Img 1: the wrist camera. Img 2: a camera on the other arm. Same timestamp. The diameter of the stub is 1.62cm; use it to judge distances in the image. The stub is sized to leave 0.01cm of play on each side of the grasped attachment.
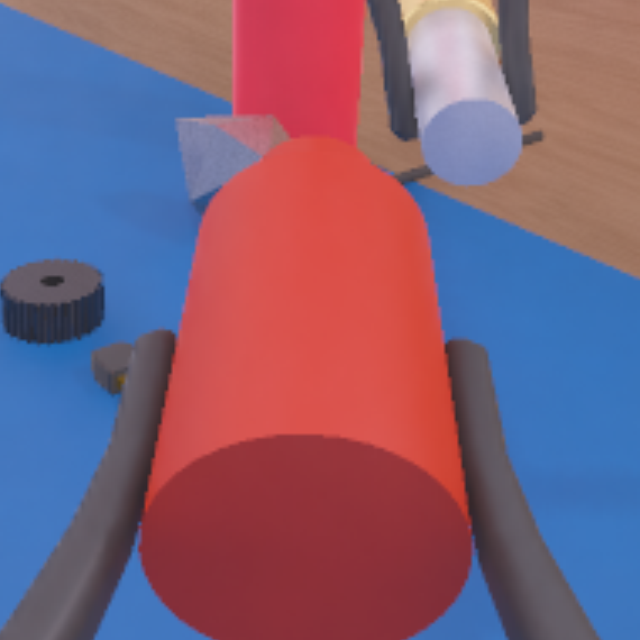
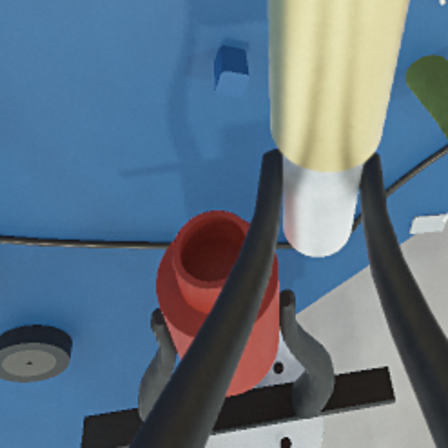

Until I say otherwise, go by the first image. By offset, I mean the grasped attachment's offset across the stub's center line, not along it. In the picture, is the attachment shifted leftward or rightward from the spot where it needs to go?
It's shifted leftward.
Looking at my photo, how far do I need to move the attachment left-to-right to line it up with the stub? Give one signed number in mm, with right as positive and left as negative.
+25.1 mm
